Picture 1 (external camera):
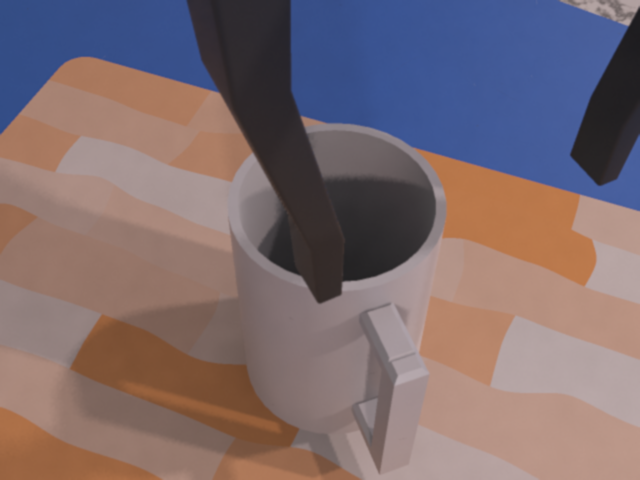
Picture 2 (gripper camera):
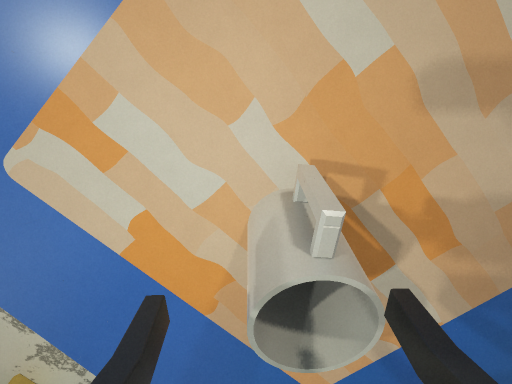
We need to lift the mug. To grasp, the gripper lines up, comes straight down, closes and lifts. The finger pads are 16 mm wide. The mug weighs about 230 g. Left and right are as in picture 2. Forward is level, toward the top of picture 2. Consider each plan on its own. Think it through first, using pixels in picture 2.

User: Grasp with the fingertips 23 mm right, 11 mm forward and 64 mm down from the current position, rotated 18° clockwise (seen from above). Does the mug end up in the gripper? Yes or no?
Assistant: Open fingertips: [234, 189] and [372, 228]
Their height above the table: 60 mm
Way in: clear.
The fingers overlap it by 33 mm from their tips.
Width at the pads: 15 mm
Once gripped, the pads press on it about 15° from head-on.
Weight: about 230 g
Center of mass: [299, 252], 44 mm horizontally from the middle of where it's gripped
The pads can hold that.
Answer: Yes

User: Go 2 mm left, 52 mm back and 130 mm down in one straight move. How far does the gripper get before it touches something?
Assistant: Path of the gripper's tip: [278, 306] to [260, 236]
Height above the table: 123 mm to -7 mm
After 21 mm, a finger hits the mug at [367, 294].
Answer: About 21 mm

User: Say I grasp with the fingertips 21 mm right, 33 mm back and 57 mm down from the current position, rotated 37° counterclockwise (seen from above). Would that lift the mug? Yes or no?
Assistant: Open fingertips: [244, 305] and [360, 237]
Their height above the table: 66 mm
Way in: clear.
The fingers overlap it by 38 mm from their tips.
Width at the pads: 73 mm
Once gripped, the pads press on it head-on.
Weight: about 230 g
Center of mass: [299, 252], 5 mm horizontally from the middle of where it's gripped
The pads can hold that.
Answer: Yes
